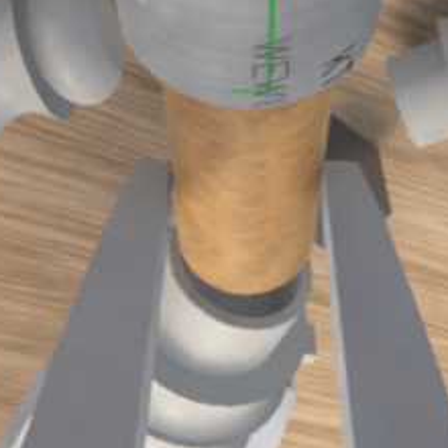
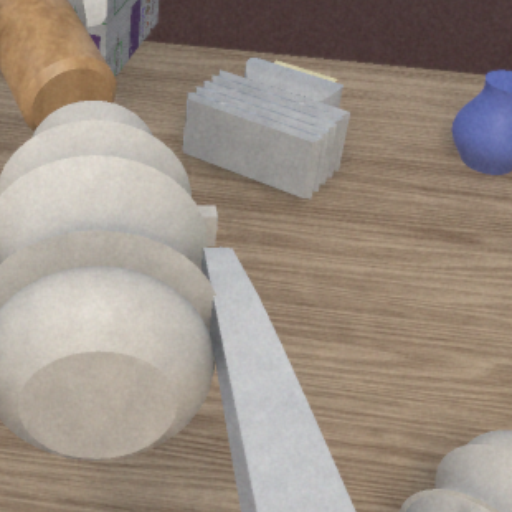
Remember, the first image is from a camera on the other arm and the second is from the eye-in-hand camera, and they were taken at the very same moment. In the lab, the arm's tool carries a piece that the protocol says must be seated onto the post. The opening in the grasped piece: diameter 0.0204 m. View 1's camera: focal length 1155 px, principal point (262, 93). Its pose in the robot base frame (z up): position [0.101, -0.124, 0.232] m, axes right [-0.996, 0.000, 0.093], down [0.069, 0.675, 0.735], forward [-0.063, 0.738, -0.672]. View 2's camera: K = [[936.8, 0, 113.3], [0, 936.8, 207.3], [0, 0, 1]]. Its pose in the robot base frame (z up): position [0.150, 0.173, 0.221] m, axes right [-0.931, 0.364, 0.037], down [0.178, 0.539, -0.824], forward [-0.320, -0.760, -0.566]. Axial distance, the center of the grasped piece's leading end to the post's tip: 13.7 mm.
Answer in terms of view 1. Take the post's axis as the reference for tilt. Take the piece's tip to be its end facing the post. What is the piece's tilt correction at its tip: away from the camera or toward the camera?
The tip needs 9° toward the camera.
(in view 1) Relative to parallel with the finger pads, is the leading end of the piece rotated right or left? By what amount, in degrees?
1° left
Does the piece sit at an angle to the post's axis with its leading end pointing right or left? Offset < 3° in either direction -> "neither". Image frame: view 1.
Right
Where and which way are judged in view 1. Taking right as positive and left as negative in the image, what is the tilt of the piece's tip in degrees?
19°
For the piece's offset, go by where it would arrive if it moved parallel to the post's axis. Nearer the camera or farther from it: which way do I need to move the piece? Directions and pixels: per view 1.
Nearer the camera.
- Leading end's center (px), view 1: (242, 261)
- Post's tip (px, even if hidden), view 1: (246, 235)
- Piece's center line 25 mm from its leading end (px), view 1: (195, 336)
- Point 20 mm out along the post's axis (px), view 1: (245, 288)
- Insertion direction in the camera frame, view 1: [0.02, -0.54, -0.84]
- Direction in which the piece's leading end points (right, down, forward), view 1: [0.34, -0.63, -0.70]
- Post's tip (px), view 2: (72, 103)
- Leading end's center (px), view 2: (92, 155)
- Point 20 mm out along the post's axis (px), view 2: (107, 167)
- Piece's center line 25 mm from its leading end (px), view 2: (94, 236)
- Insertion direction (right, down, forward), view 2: [-0.35, -0.67, 0.65]
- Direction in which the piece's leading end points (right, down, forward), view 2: [-0.03, -0.60, 0.80]
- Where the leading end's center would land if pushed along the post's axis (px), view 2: (69, 112)
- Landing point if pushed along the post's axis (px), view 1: (242, 222)
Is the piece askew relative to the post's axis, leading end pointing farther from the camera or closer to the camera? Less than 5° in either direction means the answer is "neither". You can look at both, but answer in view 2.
Farther
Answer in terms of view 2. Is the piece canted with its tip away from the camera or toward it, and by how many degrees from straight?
Tip away from the camera, 15°
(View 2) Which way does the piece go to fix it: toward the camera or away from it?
Toward the camera, 2 mm.
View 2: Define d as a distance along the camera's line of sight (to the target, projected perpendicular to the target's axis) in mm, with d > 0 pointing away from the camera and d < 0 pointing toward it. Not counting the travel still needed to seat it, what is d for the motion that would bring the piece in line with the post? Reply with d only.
-2
